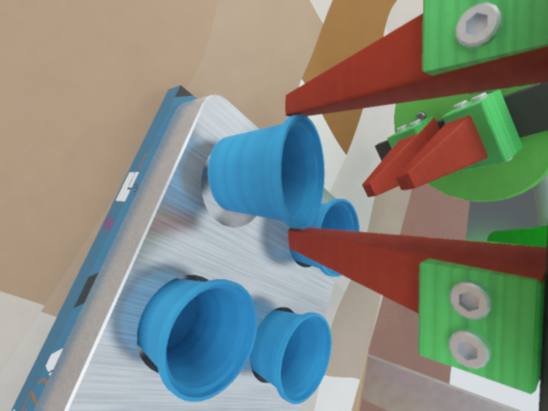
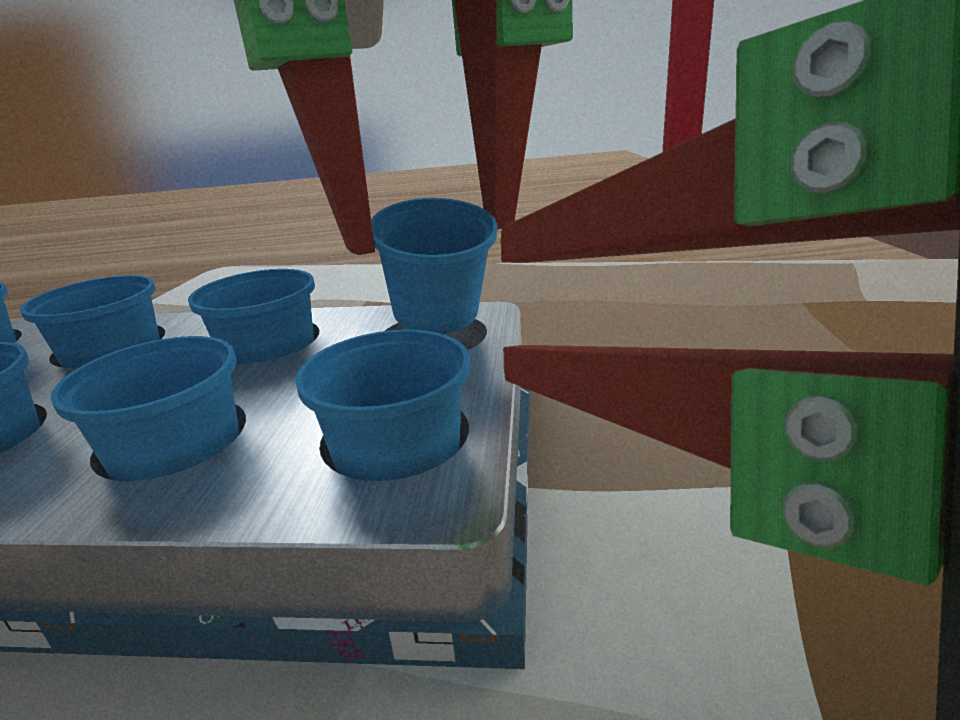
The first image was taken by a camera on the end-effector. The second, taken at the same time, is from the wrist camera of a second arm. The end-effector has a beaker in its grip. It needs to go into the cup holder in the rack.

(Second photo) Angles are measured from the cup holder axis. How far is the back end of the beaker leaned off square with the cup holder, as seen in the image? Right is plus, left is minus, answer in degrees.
4°

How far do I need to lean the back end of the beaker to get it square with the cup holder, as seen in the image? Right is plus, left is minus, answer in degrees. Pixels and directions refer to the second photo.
-4°

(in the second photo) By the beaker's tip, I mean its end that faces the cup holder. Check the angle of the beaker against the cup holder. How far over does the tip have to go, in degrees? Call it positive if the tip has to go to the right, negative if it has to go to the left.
+4°

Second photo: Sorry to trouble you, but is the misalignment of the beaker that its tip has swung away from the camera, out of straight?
Yes

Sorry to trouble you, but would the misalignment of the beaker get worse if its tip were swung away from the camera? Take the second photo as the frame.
Yes

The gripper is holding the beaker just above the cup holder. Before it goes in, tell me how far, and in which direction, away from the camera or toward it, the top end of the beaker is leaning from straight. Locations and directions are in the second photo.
14 degrees, toward the camera

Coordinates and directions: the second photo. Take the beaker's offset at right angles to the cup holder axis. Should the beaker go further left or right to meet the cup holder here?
left

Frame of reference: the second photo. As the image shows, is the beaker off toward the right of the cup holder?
Yes

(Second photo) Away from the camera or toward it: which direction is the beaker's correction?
Toward the camera.
